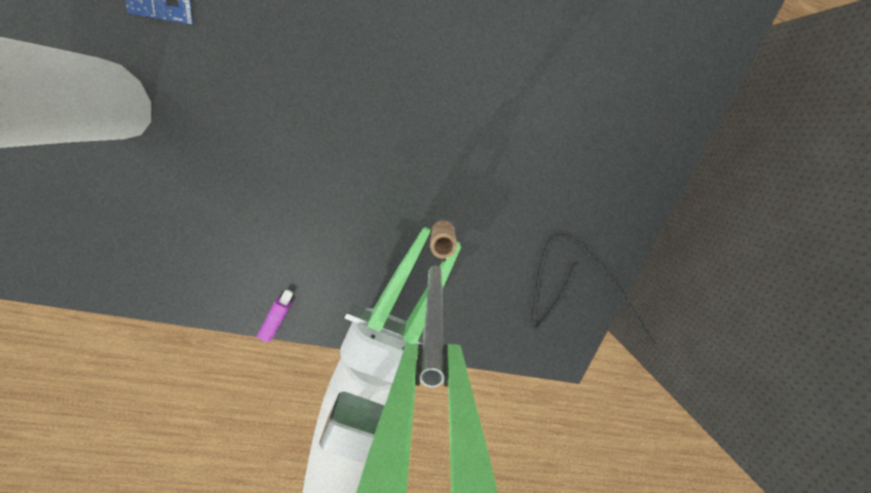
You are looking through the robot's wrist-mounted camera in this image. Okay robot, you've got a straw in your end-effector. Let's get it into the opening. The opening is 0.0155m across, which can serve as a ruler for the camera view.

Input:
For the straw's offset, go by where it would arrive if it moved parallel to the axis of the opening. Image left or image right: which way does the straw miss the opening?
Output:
Image left

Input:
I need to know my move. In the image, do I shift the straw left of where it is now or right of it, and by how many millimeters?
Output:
Right of it, 6.1 mm

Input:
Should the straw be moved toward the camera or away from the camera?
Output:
toward the camera

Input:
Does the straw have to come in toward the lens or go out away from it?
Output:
in
